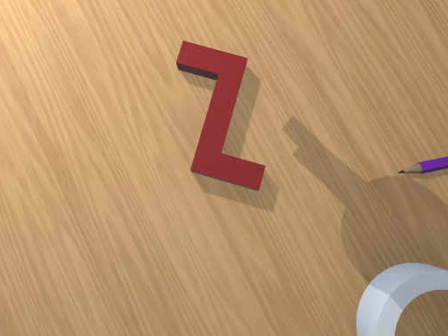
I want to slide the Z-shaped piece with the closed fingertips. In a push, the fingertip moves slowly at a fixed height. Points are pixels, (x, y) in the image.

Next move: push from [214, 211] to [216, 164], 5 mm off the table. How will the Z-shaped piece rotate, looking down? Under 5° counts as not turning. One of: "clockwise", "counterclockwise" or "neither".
neither
